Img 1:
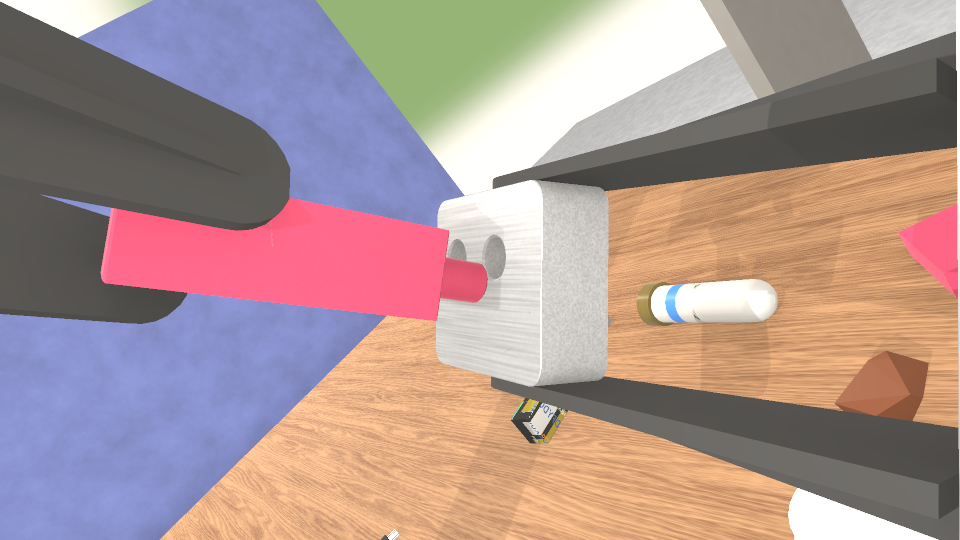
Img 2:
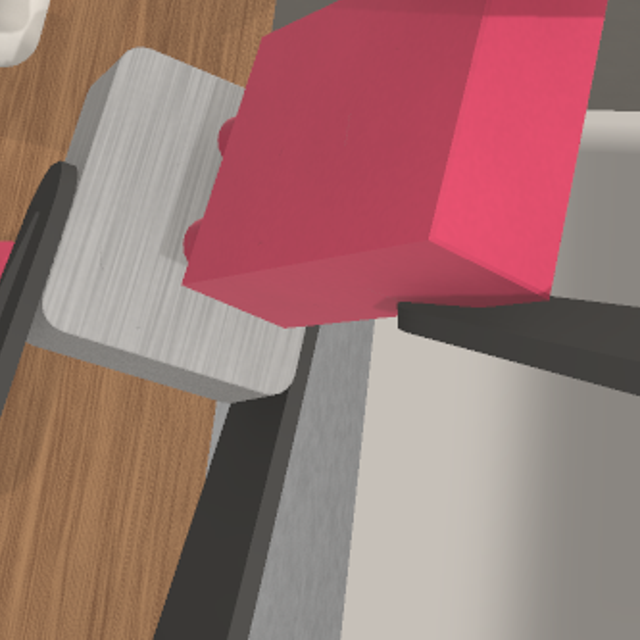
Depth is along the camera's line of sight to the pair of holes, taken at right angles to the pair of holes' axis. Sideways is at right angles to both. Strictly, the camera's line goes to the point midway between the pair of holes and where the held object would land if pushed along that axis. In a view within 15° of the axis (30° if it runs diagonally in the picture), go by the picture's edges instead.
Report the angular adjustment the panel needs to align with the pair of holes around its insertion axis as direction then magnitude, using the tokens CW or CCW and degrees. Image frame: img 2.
CCW 2

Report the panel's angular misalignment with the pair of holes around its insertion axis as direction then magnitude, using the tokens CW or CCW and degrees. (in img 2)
CW 2

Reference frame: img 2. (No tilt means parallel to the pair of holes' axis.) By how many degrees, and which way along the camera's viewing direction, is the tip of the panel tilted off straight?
3° toward the camera

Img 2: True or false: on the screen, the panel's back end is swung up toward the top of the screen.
False

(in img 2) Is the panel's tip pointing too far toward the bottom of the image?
No

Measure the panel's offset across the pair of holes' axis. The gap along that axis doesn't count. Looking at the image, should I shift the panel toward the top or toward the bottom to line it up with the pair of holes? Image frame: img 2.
Shift it toward the bottom of the image.

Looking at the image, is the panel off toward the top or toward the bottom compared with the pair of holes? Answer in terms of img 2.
It's off toward the top of the image.

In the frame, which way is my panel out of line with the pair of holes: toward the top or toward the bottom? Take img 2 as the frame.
top

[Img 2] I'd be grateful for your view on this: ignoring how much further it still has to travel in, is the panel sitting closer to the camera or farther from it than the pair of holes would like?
closer

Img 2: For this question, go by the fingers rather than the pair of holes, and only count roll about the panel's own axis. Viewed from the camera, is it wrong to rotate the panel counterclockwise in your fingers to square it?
No

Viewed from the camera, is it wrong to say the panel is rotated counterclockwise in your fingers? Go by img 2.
Yes
